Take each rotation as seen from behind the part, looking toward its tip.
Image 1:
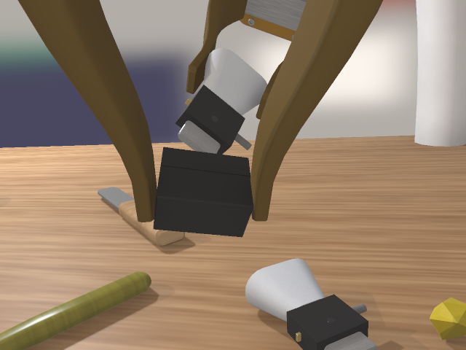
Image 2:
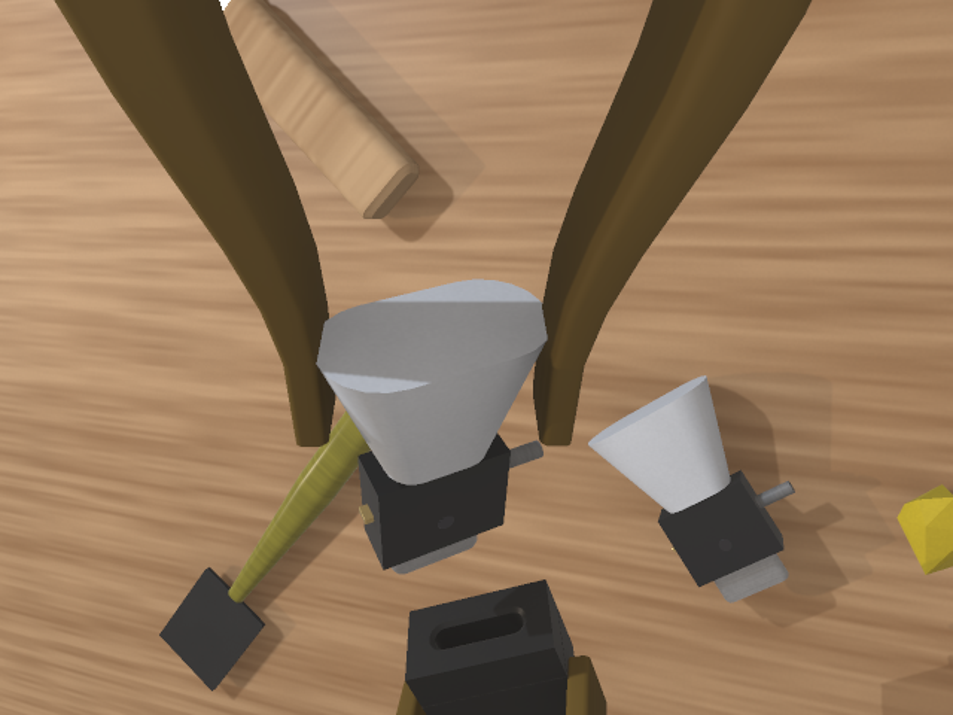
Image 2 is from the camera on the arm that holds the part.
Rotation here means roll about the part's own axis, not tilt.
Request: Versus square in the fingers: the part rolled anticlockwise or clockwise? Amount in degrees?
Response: Anticlockwise, 24°
